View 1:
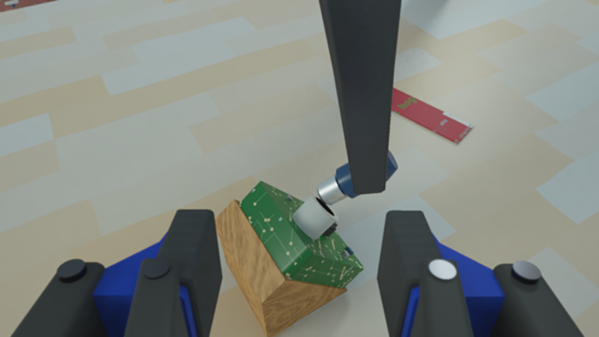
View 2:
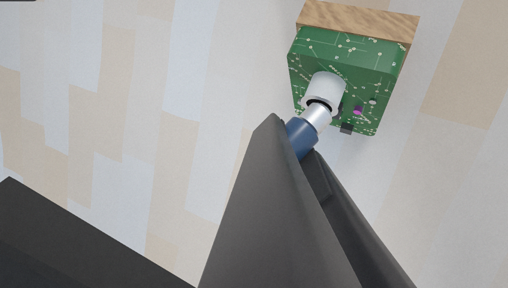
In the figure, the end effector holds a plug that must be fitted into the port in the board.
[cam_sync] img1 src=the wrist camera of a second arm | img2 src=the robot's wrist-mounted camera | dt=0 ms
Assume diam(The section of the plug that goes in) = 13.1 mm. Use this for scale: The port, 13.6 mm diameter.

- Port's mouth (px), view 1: (325, 206)
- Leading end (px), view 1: (322, 195)
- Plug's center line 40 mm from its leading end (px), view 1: (392, 158)
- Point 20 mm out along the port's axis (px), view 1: (352, 178)
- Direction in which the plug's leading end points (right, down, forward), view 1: [-0.80, 0.46, 0.39]
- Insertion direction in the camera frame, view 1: [-0.69, 0.71, 0.15]
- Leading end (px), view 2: (323, 110)
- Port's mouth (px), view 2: (319, 106)
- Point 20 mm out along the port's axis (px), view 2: (305, 141)
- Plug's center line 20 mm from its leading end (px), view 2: (296, 138)
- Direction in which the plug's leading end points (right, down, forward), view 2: [0.70, -0.69, 0.20]
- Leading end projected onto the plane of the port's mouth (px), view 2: (326, 104)
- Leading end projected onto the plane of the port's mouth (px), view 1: (317, 200)
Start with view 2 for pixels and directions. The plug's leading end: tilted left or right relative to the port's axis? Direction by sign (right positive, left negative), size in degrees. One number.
21
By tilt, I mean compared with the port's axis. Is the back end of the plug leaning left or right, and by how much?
Left, 21°
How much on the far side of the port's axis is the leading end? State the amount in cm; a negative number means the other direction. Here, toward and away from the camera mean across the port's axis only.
-0.5
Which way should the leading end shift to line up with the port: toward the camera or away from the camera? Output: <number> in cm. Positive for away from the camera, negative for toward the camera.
0.5
